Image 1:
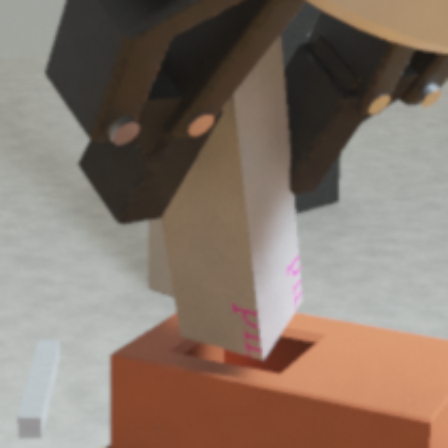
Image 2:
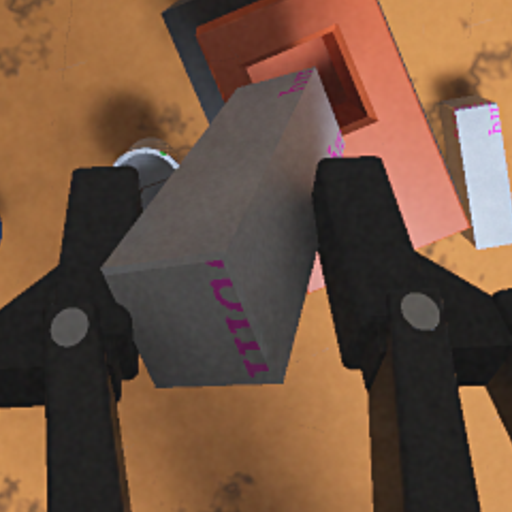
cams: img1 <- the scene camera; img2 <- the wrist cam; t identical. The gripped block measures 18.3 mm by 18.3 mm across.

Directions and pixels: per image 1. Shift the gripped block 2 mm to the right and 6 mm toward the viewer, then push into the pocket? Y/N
No. That move goes the wrong way. Tilt the gripped block's tail end 6° to the right and 23° away from the viewer, pivoting on its tip. Turn it 2° anticlockwise, as seen from its tail end. Shift the gripped block 2 mm to the right and 6 mm away from the viewer. Then push it straight in.

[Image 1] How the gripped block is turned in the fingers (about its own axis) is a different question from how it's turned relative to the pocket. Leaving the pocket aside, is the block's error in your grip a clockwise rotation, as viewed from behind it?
No
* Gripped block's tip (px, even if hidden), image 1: (242, 320)
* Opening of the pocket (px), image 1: (249, 343)
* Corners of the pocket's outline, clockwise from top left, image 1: (178, 350), (224, 318), (317, 335), (276, 370)
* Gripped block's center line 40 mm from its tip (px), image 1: (222, 158)
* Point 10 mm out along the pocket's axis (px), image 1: (250, 297)
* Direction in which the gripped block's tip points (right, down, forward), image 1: [0.11, 0.79, 0.61]
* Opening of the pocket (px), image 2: (308, 93)
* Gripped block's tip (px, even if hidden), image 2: (290, 114)
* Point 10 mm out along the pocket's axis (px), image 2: (317, 102)
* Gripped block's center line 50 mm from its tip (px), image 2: (221, 257)
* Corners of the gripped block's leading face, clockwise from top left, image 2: (242, 88), (313, 69), (341, 140), (269, 156)
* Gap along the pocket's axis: 7 mm
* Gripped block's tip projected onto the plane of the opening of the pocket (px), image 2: (286, 107)
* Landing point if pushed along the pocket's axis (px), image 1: (241, 353)
